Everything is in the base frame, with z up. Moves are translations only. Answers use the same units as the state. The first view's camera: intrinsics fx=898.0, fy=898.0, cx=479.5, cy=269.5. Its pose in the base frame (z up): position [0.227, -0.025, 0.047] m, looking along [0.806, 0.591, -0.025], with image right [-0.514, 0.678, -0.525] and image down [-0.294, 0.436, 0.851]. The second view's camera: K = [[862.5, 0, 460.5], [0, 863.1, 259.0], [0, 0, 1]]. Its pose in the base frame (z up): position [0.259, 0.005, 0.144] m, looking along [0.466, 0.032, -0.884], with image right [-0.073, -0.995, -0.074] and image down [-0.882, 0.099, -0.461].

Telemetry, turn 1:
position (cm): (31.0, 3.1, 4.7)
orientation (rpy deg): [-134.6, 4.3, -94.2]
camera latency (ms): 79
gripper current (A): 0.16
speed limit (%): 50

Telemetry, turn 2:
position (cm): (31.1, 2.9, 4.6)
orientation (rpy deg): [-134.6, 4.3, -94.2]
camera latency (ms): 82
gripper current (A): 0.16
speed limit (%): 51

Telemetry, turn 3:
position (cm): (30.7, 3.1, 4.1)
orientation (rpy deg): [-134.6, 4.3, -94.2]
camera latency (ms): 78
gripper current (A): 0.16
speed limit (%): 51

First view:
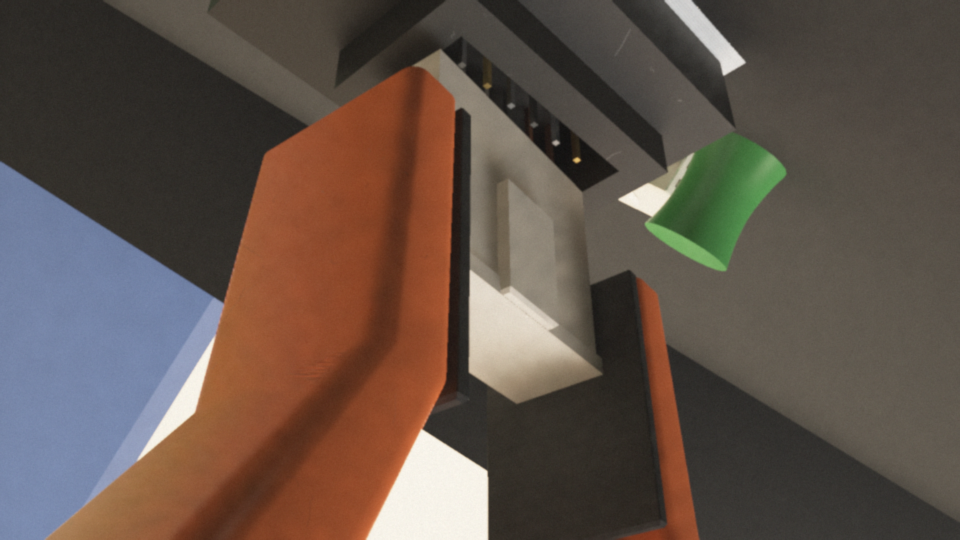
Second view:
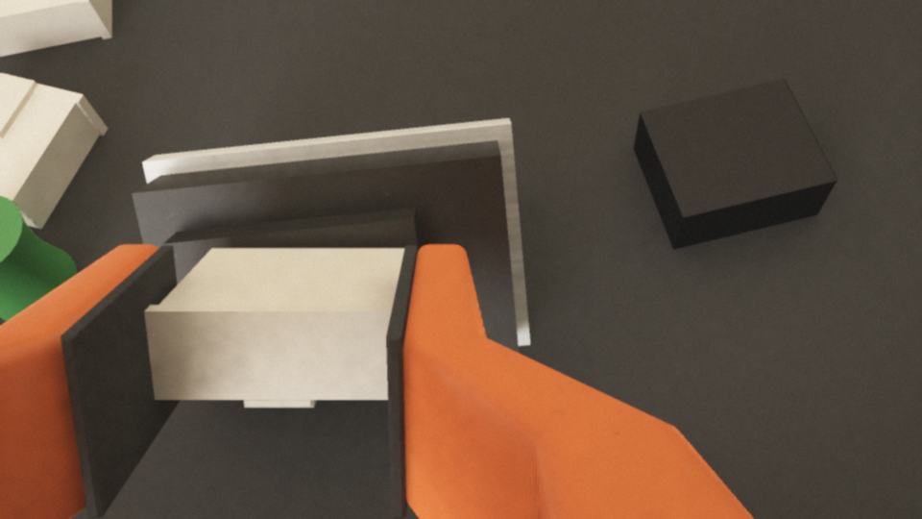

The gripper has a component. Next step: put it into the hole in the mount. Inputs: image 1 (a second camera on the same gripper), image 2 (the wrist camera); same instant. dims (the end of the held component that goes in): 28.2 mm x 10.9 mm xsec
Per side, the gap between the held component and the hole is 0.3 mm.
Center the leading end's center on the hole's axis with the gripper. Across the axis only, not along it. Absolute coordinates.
(30.5, 3.4, 3.9)

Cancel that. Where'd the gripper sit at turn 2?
(31.1, 2.9, 4.6)
